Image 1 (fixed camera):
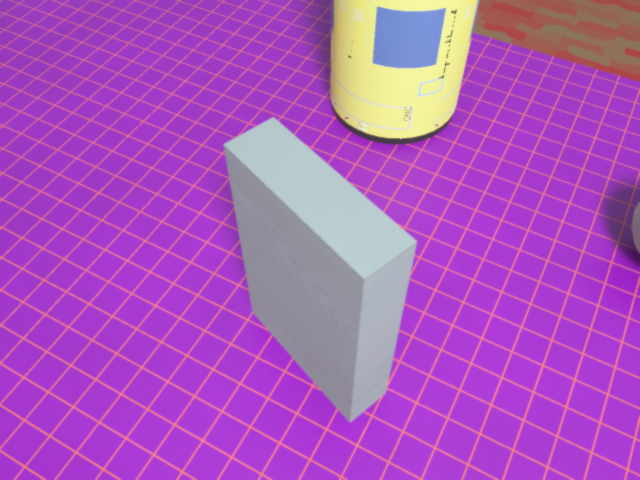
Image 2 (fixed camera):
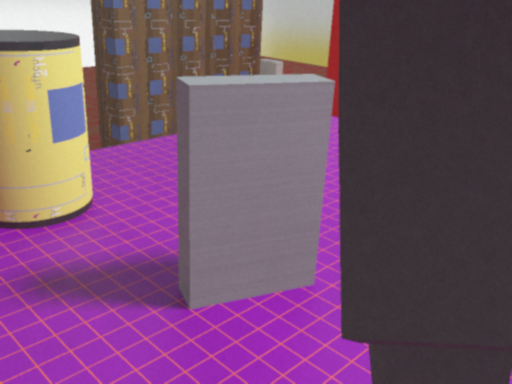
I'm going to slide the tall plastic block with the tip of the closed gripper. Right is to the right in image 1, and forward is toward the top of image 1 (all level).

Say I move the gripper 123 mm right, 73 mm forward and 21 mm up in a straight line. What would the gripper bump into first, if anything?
Nothing
